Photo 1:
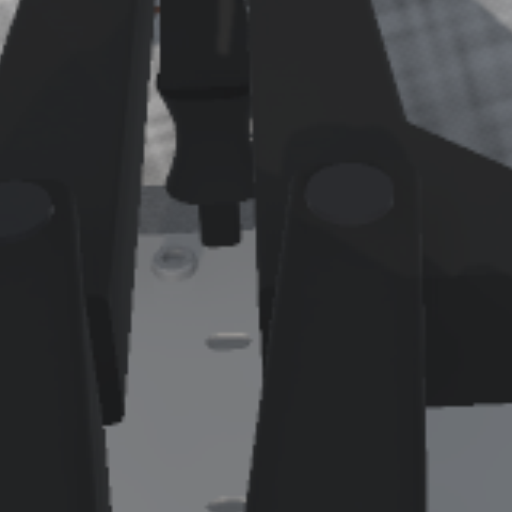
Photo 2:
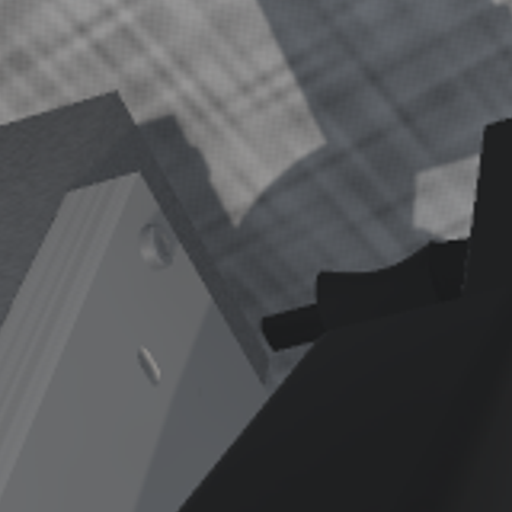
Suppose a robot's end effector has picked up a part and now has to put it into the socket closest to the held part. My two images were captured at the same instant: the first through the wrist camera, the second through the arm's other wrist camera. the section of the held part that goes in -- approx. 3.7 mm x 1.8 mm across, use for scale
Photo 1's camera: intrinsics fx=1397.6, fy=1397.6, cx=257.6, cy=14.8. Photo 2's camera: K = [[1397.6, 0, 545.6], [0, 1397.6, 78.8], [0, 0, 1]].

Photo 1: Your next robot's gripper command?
It's lined up and straight, so push it straight in.
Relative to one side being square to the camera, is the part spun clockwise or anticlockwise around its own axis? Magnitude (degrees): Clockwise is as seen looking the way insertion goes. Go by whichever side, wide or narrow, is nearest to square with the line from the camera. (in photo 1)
Hard to tell from this view: probably between 20° clockwise and 8° anticlockwise. A closer look or another angle would help.
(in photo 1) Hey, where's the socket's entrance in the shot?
(228, 341)
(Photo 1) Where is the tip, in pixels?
(221, 240)
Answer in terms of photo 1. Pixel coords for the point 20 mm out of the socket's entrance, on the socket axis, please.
(215, 167)
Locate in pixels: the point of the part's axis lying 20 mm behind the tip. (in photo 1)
(206, 49)
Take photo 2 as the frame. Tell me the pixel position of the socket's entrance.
(149, 366)
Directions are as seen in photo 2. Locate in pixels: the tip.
(268, 334)
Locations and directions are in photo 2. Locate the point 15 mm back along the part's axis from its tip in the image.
(423, 293)
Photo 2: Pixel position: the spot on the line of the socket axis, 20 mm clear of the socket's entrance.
(351, 312)
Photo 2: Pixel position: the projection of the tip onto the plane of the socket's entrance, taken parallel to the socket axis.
(149, 366)
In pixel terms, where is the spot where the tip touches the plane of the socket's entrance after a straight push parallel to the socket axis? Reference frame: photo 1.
(229, 340)
